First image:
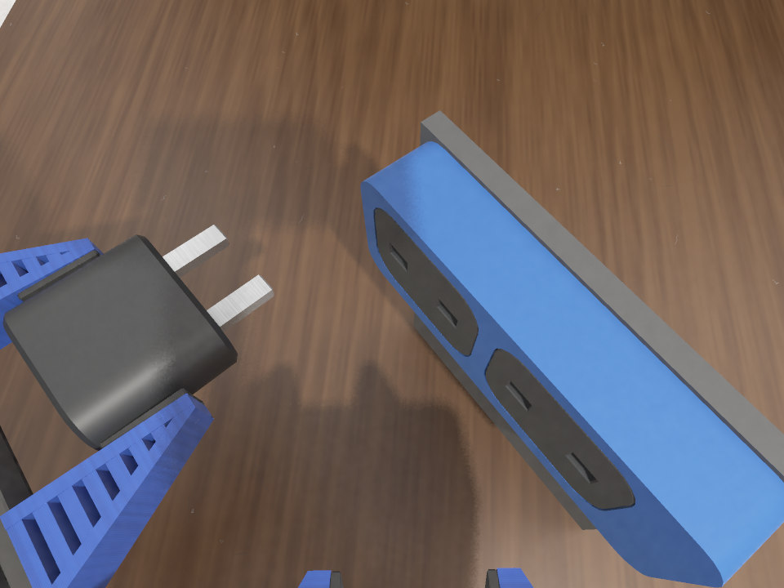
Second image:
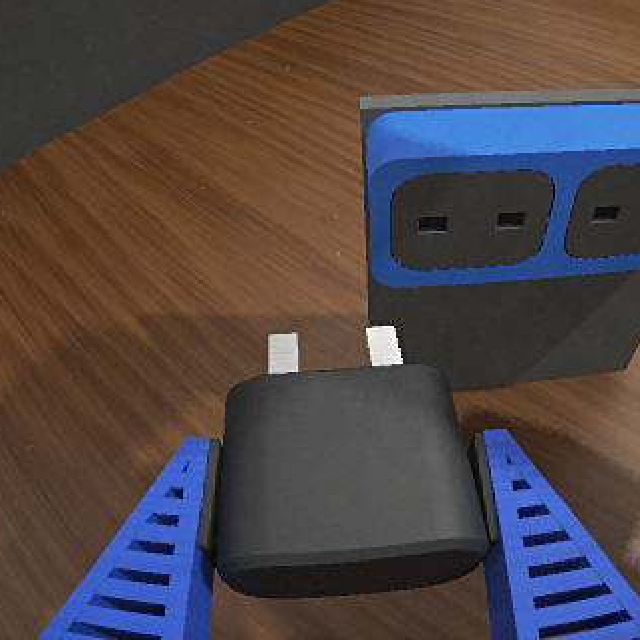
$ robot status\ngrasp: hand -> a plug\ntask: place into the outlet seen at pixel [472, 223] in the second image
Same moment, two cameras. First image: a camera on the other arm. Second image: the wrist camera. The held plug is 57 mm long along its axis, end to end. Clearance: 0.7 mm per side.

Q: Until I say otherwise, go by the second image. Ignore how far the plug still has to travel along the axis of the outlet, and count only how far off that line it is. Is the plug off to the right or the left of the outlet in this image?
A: The left

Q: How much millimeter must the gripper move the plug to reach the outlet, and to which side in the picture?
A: 37 mm to the right

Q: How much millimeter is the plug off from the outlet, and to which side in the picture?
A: 37 mm to the left

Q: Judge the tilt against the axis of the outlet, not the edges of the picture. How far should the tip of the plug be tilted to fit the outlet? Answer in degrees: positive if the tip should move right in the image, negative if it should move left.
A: +6°

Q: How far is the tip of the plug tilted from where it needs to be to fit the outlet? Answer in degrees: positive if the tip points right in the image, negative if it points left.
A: -6°

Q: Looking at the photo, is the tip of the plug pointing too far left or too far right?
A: It's pointing too far left.

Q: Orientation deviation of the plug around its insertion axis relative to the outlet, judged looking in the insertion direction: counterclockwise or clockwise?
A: clockwise

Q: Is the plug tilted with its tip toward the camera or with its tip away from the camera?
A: It's tilted 4° with its tip away from the camera.

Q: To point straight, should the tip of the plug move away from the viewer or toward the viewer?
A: toward

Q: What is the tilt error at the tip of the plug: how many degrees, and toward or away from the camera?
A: 4° away from the camera
